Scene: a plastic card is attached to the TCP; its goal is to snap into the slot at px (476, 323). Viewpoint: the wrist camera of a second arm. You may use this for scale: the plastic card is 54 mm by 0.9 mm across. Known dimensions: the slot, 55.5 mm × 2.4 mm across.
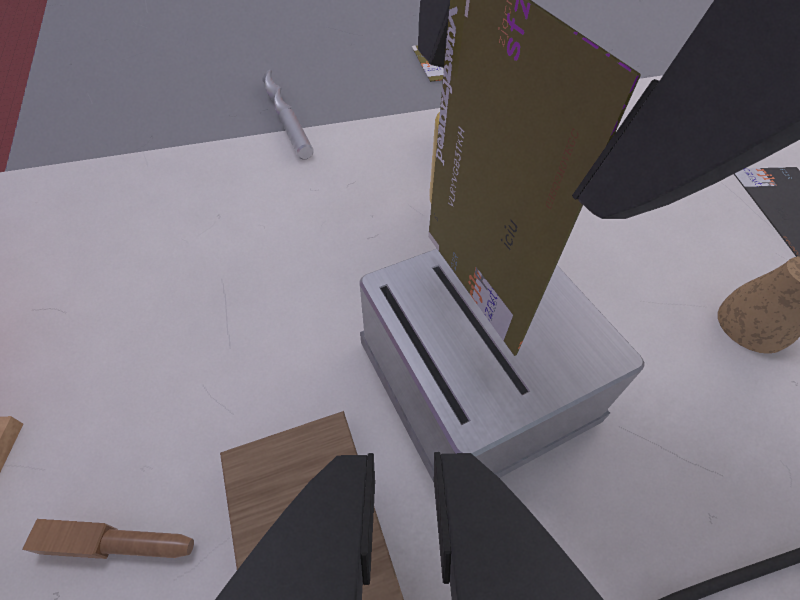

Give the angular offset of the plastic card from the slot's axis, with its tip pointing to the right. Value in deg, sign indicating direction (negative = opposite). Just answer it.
-1

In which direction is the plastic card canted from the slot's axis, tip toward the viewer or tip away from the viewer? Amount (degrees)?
1 degree away

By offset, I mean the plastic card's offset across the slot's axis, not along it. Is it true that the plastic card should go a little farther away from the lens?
No
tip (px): (468, 290)
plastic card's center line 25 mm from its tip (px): (480, 238)
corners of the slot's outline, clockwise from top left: (432, 267), (438, 265), (528, 390), (522, 394)
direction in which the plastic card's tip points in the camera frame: [-0.02, 0.59, 0.81]
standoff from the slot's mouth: 7.6 mm
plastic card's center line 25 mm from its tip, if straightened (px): (479, 236)
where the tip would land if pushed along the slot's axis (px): (465, 304)
